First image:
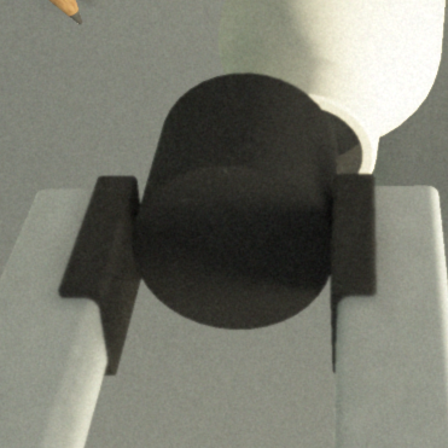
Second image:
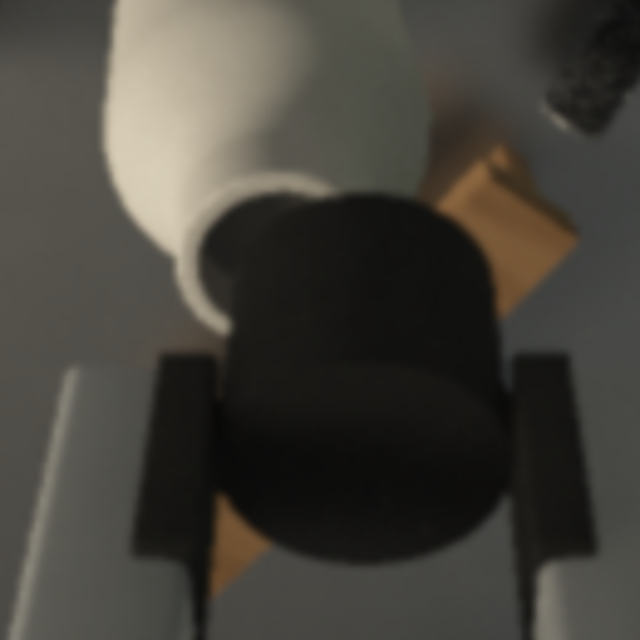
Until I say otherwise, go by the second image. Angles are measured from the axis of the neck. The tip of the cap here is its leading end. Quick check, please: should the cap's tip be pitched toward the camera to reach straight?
No
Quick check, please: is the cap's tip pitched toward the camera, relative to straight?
Yes
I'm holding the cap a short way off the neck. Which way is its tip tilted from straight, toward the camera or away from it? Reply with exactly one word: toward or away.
toward
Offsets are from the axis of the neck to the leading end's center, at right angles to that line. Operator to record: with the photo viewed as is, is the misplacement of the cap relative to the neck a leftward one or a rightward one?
Rightward
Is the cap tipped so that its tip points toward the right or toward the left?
Its tip points toward the right.
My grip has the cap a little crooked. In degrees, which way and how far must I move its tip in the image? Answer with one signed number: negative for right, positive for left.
6°
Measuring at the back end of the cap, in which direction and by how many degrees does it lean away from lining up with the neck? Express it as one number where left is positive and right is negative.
+6°
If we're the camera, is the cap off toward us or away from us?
away from us
